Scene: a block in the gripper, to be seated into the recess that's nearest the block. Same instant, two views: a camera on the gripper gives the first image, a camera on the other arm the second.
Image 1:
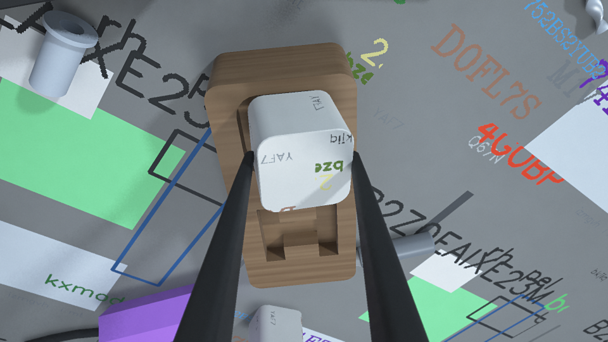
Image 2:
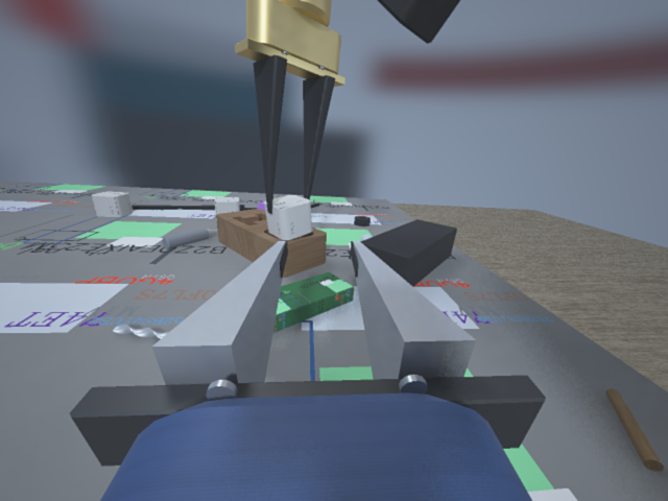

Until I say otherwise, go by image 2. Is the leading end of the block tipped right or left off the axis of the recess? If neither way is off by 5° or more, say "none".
Right
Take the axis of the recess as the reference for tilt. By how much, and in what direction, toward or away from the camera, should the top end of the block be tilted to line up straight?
5° away from the camera
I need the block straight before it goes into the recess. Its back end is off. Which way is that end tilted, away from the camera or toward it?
Toward the camera.
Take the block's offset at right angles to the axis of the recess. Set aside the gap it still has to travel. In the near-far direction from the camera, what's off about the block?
It's too near the camera.
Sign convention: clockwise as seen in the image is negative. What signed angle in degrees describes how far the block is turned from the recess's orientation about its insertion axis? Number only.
-4
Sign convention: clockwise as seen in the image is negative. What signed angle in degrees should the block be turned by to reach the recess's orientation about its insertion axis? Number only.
4
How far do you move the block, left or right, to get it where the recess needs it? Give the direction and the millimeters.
1.5 mm left
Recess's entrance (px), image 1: (288, 135)
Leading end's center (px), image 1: (291, 129)
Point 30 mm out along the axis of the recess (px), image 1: (291, 181)
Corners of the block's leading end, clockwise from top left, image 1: (246, 96), (332, 88), (329, 158), (252, 168)
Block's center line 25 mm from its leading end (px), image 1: (303, 165)
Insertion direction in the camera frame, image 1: [-0.06, -0.62, 0.78]
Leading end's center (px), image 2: (290, 231)
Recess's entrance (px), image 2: (289, 232)
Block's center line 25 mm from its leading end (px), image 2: (287, 206)
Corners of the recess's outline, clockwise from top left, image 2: (260, 230), (292, 224), (317, 233), (284, 242)
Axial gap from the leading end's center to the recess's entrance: 2.7 mm
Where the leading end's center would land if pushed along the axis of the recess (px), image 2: (290, 233)
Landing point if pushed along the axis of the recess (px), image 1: (290, 126)
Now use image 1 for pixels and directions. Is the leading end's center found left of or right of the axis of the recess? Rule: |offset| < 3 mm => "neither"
neither
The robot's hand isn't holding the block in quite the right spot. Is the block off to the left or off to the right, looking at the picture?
It's off to the right.
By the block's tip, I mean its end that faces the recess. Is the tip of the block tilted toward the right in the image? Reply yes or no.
no
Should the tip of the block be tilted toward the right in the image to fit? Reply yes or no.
yes
